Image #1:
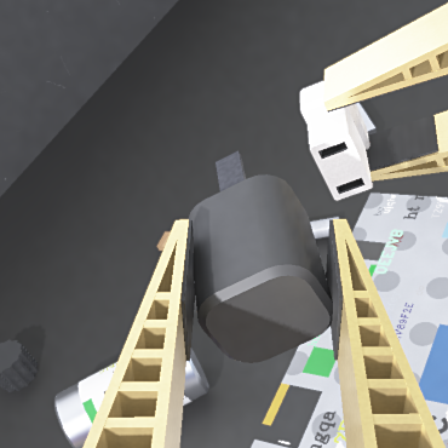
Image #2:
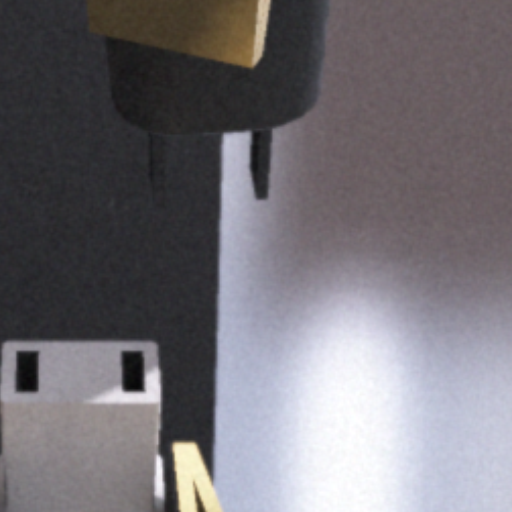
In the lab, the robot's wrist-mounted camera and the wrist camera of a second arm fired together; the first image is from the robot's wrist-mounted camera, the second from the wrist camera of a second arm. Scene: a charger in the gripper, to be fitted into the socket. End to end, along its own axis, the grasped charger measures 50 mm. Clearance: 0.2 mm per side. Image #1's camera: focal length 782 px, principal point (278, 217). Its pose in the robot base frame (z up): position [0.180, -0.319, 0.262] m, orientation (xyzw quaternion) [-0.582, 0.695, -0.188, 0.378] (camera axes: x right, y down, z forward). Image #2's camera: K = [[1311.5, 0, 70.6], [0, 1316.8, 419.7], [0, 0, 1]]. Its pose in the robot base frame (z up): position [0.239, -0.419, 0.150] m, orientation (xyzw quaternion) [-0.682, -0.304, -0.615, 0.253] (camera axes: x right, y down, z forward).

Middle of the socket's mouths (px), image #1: (342, 168)
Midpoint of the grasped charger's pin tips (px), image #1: (240, 175)
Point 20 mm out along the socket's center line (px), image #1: (348, 215)
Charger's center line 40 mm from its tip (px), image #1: (262, 287)
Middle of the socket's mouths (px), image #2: (80, 371)
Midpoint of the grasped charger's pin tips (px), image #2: (208, 189)
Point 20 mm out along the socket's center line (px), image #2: (81, 233)
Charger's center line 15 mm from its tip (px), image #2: (210, 90)
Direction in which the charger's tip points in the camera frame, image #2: [0.06, 0.64, 0.77]
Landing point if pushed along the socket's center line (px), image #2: (201, 260)
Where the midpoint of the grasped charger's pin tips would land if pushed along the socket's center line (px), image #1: (241, 150)
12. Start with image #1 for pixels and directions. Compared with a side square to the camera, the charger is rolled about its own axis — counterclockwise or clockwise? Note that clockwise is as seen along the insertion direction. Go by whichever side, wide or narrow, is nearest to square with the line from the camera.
Counterclockwise
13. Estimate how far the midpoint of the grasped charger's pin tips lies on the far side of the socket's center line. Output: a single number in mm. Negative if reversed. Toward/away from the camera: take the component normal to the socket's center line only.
-7.5
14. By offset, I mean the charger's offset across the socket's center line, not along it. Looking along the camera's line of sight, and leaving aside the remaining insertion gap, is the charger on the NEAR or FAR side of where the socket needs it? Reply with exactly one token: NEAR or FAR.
NEAR
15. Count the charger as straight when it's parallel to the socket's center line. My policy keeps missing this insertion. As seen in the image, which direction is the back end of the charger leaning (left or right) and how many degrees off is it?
Right, 8 degrees
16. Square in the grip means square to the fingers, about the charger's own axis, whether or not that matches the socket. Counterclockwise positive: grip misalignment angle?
+27°
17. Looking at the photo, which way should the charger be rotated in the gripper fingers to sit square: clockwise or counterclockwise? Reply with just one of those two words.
clockwise
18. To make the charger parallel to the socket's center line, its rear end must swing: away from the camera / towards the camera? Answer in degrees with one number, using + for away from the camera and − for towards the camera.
-1
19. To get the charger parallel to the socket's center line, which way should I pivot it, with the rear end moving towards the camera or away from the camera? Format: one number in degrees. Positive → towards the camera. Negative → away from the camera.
1
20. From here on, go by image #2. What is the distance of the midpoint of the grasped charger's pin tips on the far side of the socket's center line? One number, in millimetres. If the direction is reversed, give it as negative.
23.0
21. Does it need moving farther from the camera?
No.
